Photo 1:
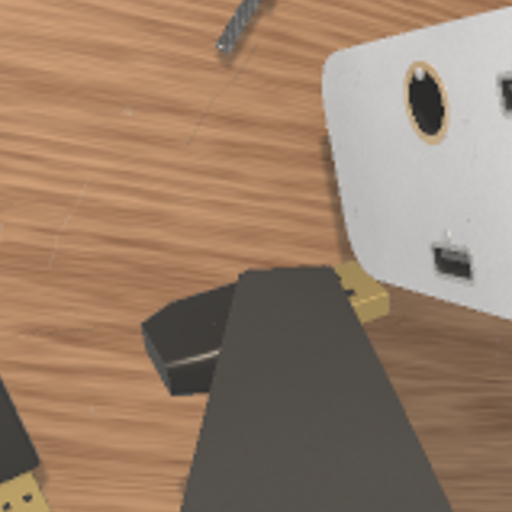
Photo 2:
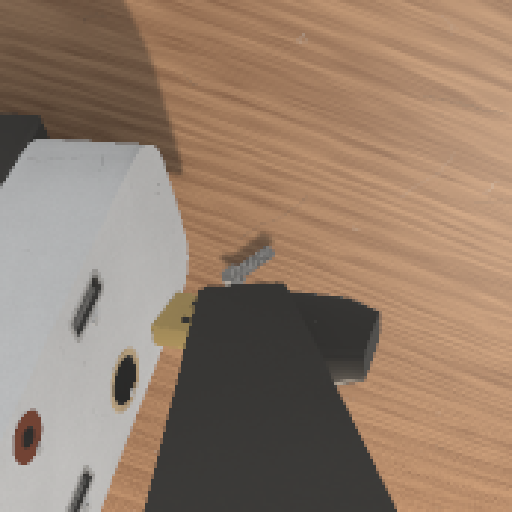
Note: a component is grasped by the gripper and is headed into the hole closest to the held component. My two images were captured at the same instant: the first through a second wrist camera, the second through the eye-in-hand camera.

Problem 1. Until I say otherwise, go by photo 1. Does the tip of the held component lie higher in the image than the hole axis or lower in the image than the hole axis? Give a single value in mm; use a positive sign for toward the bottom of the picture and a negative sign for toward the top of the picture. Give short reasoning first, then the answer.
Leading end at (371, 286), hole at (452, 262)
Gap along the axis ≈ 16.5 mm
Pushed straight in, it lands at (452, 262)
Its miss has a component of 0.0 px toward the bottom of the picture
Scale that way ≈ 5.59 px/mm
Offset = 0.0 / 5.59 = 0.0 mm
=> 0.0
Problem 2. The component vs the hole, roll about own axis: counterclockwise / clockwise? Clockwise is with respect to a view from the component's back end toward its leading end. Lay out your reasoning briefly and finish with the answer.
Across its leading end, its midline runs from (371, 275) to (372, 297)
Matched to the hole, that would run from (369, 273) to (374, 298)
So it's rolled about 22° clockwise
=> clockwise
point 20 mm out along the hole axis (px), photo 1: (353, 291)
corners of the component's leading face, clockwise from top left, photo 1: (354, 259), (389, 292), (390, 314), (355, 280)
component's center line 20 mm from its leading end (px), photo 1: (265, 322)
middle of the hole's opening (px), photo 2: (86, 305)
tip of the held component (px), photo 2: (164, 317)
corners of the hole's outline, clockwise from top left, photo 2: (94, 273), (101, 288), (79, 338), (71, 324)
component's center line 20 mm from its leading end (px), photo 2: (266, 331)
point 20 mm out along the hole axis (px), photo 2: (182, 320)
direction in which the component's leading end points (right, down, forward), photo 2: [-0.92, -0.09, 0.38]
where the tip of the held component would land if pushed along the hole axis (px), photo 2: (86, 305)
